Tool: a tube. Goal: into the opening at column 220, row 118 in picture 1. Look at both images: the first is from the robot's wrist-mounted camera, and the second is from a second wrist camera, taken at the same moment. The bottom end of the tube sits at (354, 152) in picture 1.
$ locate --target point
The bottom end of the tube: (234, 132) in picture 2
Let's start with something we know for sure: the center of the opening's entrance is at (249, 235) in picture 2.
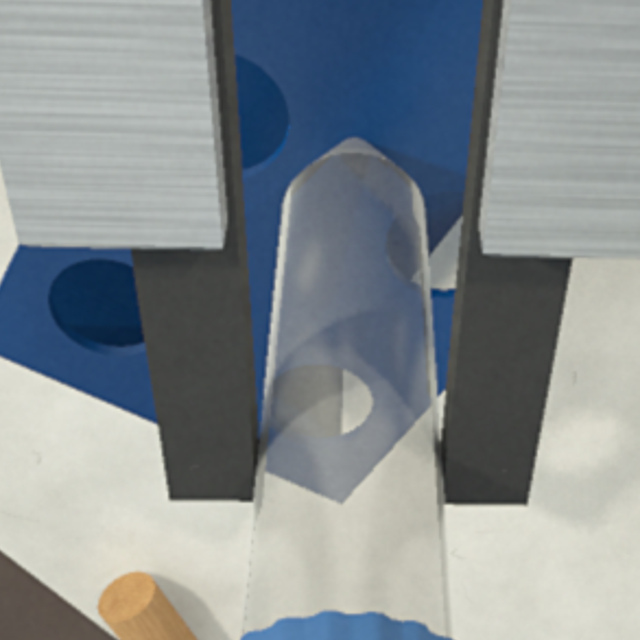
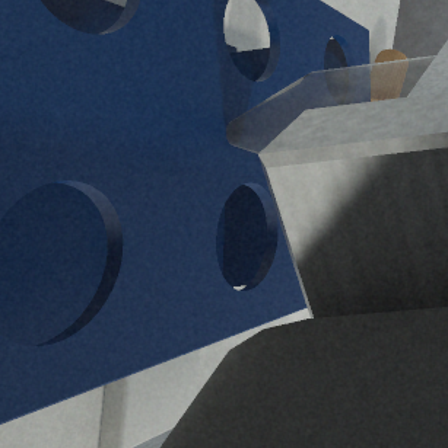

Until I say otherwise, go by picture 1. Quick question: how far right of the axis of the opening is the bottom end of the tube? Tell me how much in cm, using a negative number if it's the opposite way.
2.8
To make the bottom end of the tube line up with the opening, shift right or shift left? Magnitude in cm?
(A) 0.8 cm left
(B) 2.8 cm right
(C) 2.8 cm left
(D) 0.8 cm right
C
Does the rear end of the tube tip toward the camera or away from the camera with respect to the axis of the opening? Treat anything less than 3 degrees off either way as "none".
none
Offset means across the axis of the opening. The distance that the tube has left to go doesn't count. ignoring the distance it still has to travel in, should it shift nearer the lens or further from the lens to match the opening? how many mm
nearer the lens, 4 mm
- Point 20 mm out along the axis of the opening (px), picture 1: (210, 169)
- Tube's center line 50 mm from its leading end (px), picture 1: (352, 296)
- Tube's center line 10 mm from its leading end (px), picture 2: (269, 128)
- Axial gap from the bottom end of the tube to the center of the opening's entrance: 0.0 cm
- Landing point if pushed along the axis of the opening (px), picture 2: (233, 133)
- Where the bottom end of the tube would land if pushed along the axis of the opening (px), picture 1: (354, 152)
